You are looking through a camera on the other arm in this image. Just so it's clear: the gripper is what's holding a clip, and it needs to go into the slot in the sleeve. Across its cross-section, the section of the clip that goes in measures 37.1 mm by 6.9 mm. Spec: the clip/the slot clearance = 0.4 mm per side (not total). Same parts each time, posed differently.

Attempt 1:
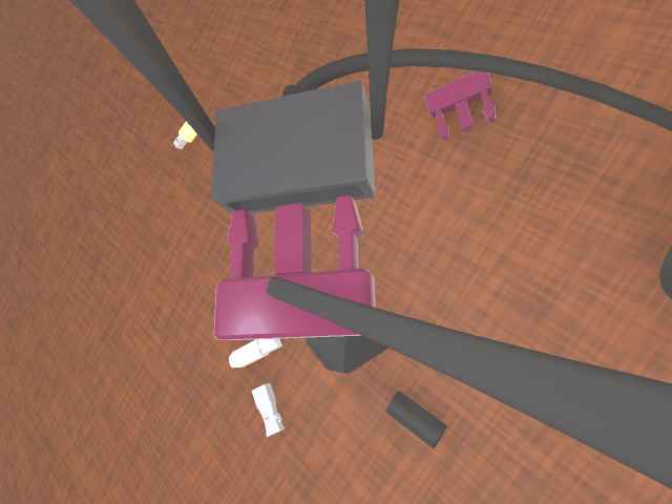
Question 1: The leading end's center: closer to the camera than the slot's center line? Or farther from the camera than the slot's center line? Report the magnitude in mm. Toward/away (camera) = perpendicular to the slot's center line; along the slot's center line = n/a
0.0 mm

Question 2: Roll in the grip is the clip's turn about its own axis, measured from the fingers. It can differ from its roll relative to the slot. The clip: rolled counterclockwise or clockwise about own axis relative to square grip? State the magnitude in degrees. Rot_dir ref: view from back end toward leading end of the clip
0 degrees

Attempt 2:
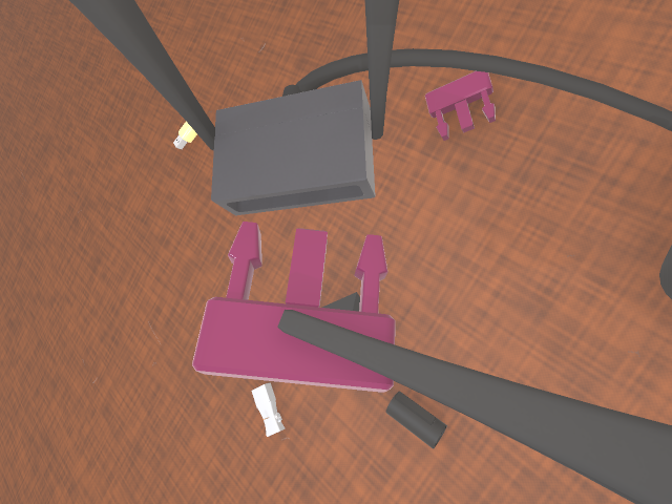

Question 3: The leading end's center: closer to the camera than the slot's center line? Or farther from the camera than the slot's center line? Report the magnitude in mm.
Closer, 8.2 mm

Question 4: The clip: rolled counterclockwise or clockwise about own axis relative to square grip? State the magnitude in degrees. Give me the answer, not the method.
Counterclockwise, 1 degree

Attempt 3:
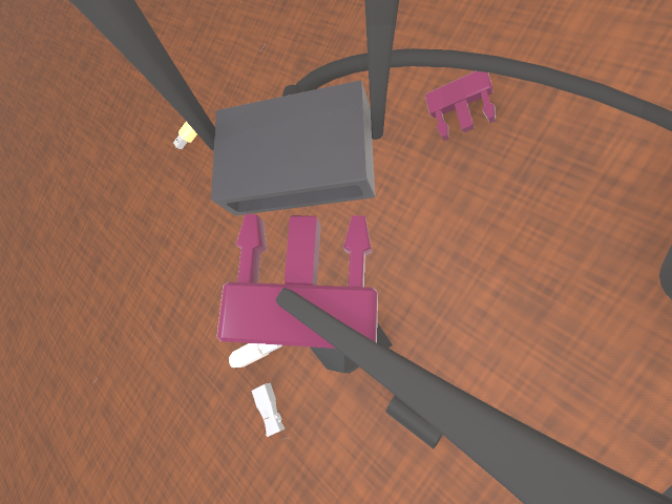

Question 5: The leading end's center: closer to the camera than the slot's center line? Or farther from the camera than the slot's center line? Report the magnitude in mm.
Farther, 3.0 mm

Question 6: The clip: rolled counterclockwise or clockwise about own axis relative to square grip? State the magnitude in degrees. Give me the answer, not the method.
0 degrees

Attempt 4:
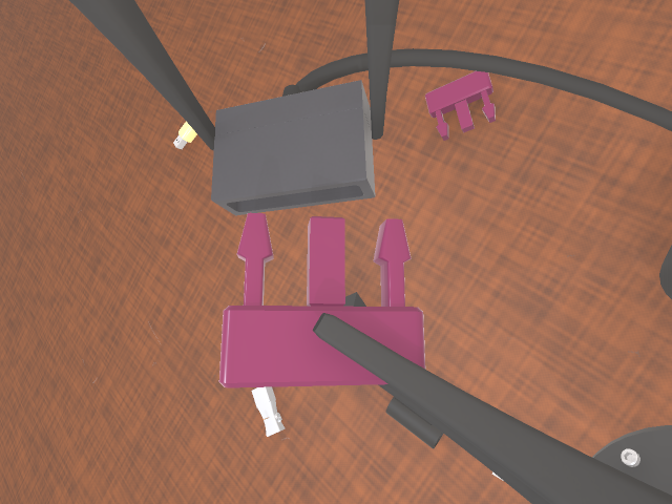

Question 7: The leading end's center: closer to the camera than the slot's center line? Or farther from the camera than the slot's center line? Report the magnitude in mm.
Closer, 17.7 mm

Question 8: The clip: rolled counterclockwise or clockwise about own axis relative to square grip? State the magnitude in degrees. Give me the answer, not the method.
Counterclockwise, 8 degrees

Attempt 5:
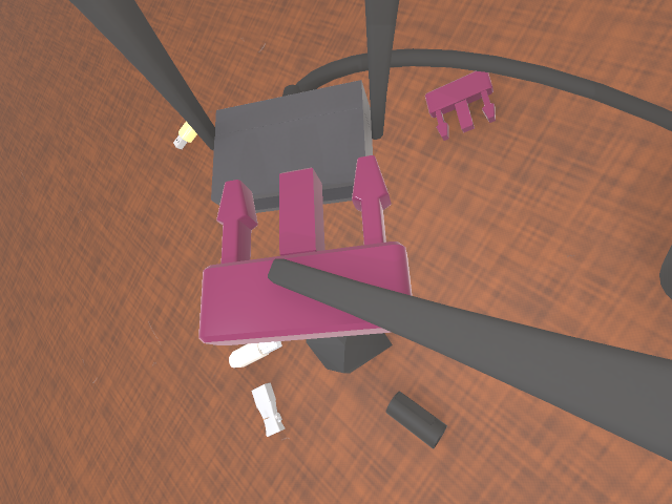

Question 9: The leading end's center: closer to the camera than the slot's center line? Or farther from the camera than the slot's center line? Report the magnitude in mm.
Closer, 20.9 mm

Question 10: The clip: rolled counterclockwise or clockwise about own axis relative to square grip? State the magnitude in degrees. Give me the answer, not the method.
Clockwise, 2 degrees

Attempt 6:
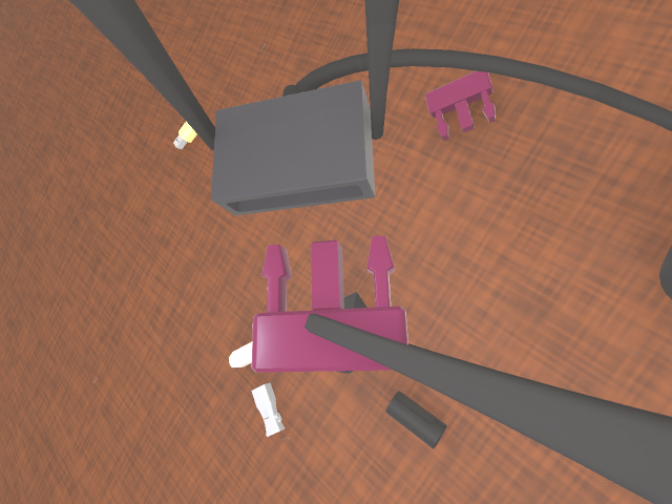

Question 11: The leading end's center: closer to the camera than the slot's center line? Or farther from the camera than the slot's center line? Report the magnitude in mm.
Farther, 6.2 mm

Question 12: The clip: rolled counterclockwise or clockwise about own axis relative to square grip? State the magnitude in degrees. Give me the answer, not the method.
Clockwise, 4 degrees

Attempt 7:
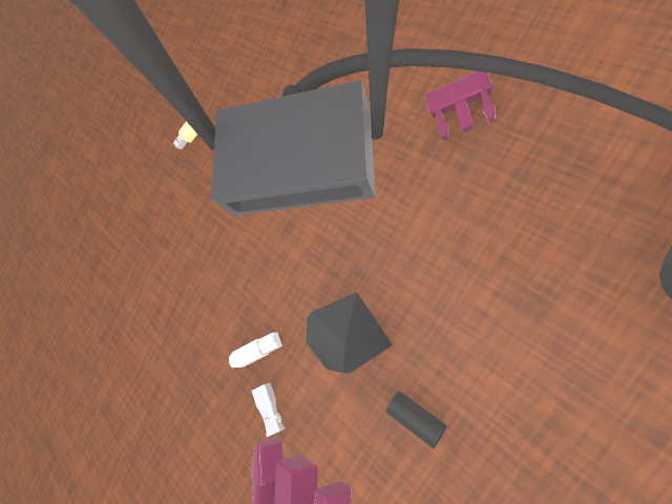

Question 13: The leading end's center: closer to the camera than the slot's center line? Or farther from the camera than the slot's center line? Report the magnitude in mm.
Farther, 2.1 mm

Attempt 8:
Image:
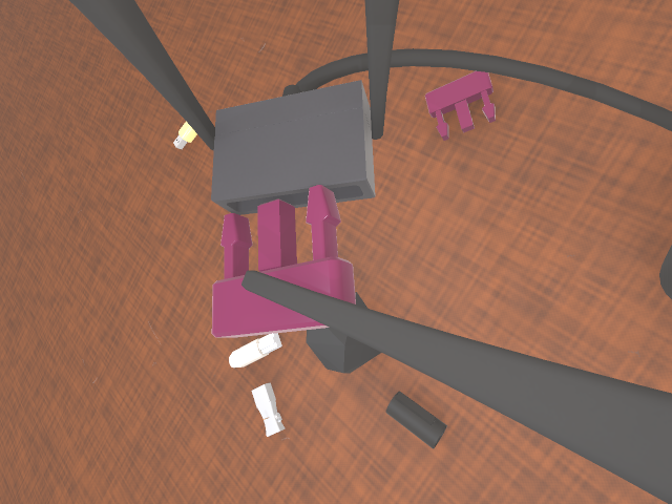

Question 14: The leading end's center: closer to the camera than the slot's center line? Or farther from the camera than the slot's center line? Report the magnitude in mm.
Farther, 1.9 mm

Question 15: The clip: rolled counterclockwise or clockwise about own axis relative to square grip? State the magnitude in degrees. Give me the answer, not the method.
Counterclockwise, 20 degrees
